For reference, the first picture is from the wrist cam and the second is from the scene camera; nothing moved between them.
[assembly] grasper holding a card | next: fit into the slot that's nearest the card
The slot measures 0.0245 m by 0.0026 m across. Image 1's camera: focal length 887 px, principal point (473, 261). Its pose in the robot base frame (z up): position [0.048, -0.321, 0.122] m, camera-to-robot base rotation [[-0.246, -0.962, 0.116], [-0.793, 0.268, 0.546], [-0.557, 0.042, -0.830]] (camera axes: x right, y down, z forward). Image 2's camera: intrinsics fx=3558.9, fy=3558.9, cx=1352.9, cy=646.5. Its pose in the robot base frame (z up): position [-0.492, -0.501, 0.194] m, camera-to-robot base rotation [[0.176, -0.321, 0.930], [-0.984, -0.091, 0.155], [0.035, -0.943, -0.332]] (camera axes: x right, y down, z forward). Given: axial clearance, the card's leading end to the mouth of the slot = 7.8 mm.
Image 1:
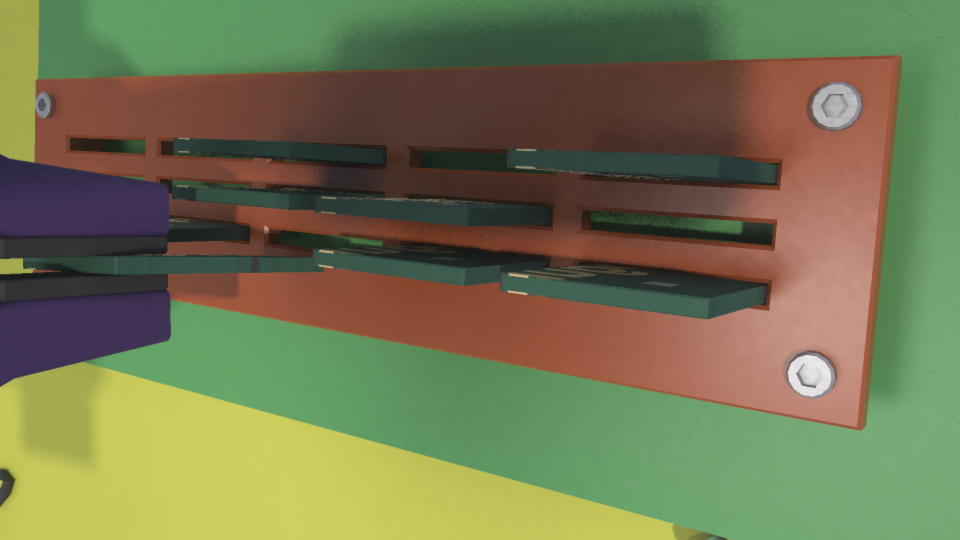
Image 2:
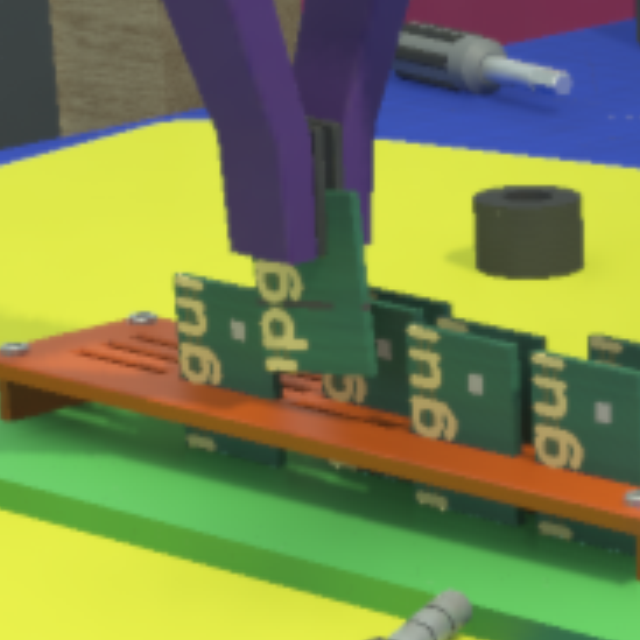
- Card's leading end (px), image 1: (272, 262)
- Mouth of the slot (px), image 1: (320, 242)
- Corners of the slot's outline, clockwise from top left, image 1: (266, 228), (380, 241), (379, 257), (265, 243)
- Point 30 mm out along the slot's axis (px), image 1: (159, 248)
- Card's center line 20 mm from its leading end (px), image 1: (153, 263)
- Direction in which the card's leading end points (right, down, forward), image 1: [0.64, 0.00, 0.77]
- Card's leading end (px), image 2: (321, 372)
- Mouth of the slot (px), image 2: (346, 414)
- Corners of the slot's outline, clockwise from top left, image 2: (291, 404), (302, 401), (402, 424), (391, 427)
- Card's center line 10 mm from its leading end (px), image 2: (314, 316)
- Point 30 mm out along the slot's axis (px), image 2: (336, 247)
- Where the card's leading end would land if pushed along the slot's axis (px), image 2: (323, 416)
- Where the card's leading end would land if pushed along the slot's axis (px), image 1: (309, 260)
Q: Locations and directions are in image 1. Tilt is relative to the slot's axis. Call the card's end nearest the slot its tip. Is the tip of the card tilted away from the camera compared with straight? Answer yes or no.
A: no
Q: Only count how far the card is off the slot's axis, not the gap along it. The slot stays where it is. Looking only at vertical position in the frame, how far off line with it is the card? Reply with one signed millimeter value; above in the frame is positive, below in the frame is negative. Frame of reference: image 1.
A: -3 mm
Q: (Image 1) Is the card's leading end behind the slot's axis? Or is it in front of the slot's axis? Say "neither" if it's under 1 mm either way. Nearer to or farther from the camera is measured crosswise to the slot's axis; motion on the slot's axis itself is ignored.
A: Behind
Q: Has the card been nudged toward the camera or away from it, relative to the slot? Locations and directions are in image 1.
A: Away from it
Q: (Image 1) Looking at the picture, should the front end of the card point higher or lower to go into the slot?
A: higher
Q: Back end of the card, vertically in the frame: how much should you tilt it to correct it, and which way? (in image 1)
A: 3°, down
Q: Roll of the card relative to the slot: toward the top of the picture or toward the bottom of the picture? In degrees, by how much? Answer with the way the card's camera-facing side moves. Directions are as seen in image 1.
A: Up, 5°
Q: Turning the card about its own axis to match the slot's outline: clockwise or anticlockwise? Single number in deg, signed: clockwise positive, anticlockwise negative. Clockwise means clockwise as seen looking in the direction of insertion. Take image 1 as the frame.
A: 5
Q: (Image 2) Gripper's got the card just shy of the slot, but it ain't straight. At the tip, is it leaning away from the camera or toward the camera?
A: Toward
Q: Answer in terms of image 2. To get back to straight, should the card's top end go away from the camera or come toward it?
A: Toward
